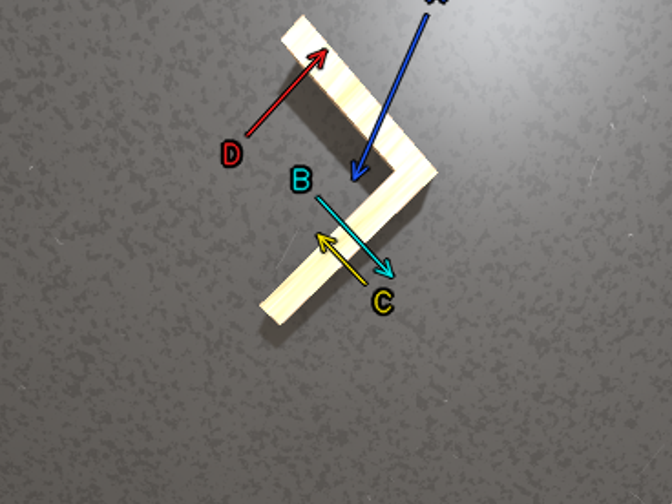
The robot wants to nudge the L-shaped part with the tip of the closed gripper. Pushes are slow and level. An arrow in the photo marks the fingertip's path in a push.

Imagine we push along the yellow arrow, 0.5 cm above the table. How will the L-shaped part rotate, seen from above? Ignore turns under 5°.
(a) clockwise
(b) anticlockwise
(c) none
a
